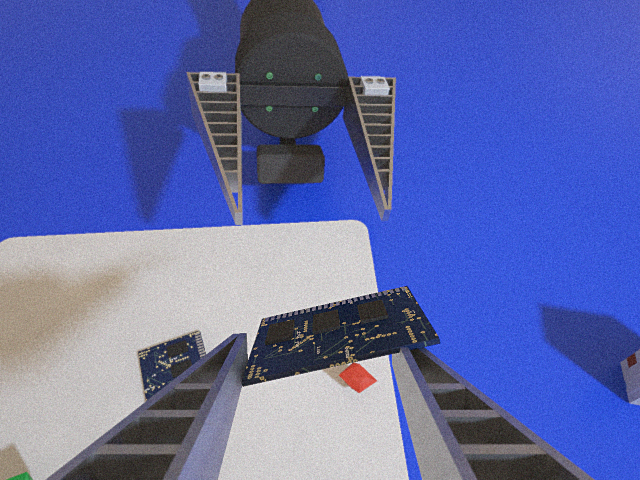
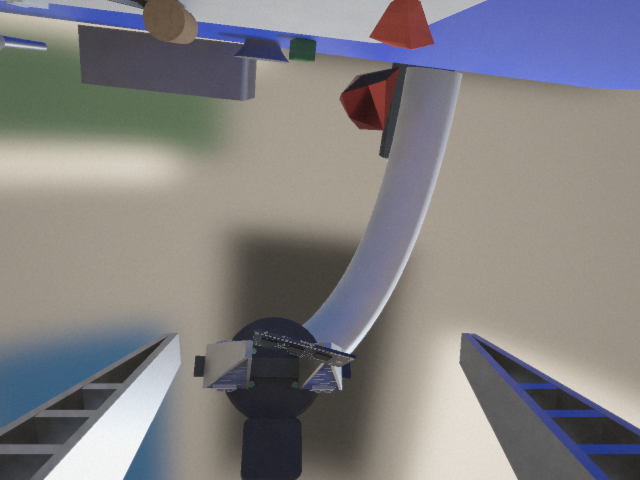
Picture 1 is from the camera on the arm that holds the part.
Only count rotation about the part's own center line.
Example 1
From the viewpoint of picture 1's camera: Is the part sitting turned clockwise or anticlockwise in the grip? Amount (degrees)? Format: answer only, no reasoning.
Anticlockwise, 13.4°
